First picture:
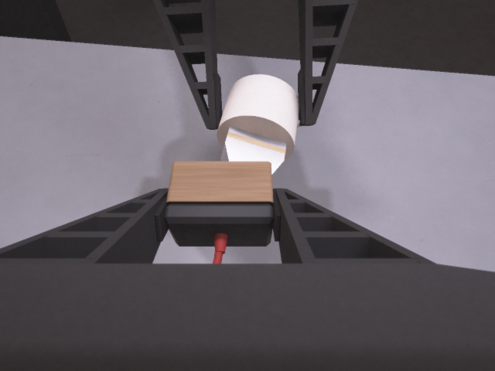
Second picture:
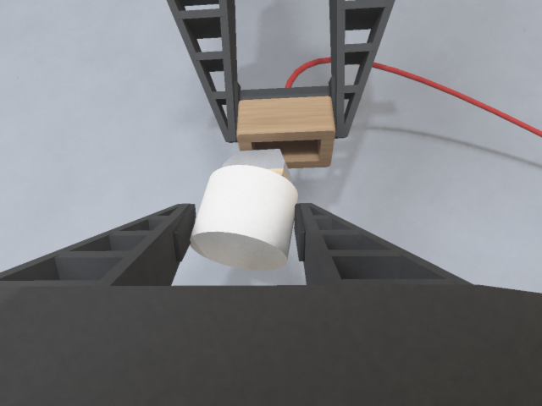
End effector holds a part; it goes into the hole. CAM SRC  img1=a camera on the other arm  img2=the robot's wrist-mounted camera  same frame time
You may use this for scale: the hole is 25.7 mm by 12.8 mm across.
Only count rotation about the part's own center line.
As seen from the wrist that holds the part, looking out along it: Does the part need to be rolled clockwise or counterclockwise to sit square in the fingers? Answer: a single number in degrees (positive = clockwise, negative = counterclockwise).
17

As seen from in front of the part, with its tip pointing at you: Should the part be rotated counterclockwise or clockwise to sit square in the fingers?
counterclockwise

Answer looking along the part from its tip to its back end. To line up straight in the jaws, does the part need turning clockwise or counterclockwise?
counterclockwise

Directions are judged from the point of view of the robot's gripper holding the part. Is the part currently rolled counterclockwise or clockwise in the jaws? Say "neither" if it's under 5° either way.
counterclockwise
